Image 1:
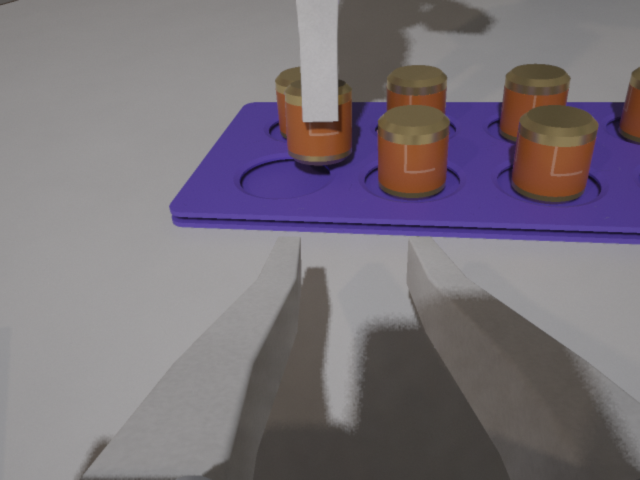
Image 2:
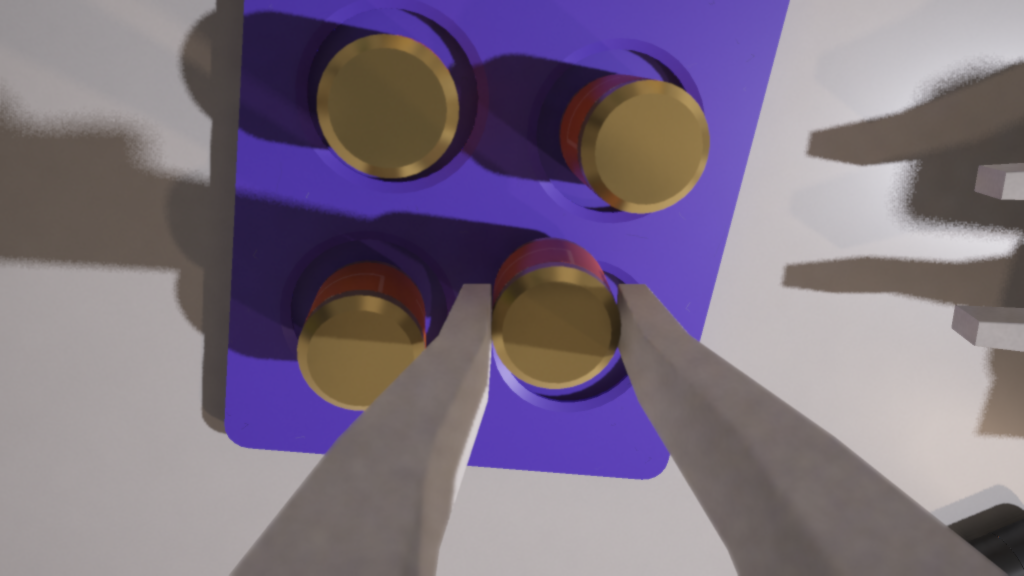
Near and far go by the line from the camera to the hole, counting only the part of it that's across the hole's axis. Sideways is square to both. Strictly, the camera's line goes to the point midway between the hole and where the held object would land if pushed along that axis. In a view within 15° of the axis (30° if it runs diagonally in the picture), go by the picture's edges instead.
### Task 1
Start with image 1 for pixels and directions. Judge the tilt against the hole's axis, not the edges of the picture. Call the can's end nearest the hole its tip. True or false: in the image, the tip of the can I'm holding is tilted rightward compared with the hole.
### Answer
False
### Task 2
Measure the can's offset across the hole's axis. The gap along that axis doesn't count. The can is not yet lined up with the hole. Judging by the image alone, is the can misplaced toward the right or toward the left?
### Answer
Toward the right
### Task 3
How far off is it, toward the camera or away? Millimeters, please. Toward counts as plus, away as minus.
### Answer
-6 mm
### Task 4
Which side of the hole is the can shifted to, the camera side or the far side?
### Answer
The far side, 6 mm.
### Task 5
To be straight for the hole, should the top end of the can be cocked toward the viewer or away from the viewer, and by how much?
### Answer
Toward the viewer, 6°
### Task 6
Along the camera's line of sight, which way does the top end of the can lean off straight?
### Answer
Away from the camera
